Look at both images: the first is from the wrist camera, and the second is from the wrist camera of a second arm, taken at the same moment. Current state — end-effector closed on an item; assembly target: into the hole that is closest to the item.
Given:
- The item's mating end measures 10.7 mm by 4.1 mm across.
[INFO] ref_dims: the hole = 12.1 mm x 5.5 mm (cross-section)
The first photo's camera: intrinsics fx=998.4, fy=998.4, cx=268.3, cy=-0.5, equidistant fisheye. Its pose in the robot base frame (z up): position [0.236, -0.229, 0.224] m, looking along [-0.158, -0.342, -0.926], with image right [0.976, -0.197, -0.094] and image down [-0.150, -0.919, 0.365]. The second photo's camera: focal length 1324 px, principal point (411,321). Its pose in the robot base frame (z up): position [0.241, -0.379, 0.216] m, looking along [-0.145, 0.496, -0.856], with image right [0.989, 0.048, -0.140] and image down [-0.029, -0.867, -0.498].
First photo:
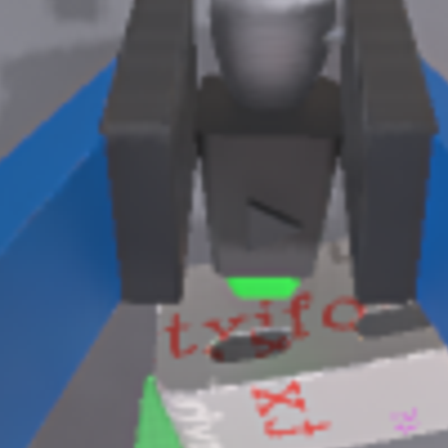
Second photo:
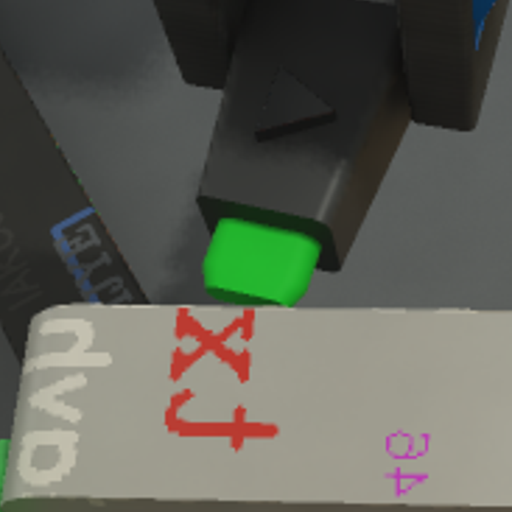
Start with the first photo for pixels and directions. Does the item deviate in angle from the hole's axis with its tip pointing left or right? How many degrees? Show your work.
Tip at (262,290)
30 mm back along its center line: (269,115)
If it were straight, that would be at (213,120)
The difference has a component of 54.6 px right
At about 7.88 px/mm, that's 54.6 / 7.88 = 6.9 mm
Its tail end leans asin(6.9 / 30) = 13° that way, so its tip points left
Answer: 13 degrees left

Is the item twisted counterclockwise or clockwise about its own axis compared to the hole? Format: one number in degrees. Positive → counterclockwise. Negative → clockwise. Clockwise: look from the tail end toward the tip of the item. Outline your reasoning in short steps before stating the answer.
Across its tip, its midline runs from (233,289) to (291,291)
Matched to the hole, that would run from (233,290) to (291,290)
So it's rolled about 2° clockwise
Answer: -2

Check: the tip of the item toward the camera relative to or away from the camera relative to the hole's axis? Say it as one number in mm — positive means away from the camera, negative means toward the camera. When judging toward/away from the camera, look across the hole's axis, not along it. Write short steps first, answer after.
The first photo: tip at (262,290), hole at (250,344)
The second photo: tip at (246,300), hole at (198,339)
Let g be the gap along the axis, d the offset away from the first photo's camera, and s the offset to the right in the first photo
s ≈ 4.0 mm
In the first photo it looks 7.0 mm out along the axis: 0.71 g + 0.7 d - 0.01 s = 7.0
In the second photo it looks 4.3 mm out along the axis: 0.92 g - 0.39 d + 0.02 s = 4.3
Solving: g = 6.2 mm, d = 3.8 mm
Answer: 3.8
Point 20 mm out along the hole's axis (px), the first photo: (217,242)
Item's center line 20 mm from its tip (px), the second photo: (308,129)
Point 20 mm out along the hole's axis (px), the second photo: (218,152)
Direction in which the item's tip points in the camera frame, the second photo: [-0.27, 0.88, -0.39]
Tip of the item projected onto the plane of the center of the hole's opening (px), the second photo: (240,359)
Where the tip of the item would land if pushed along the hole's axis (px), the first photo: (271,320)
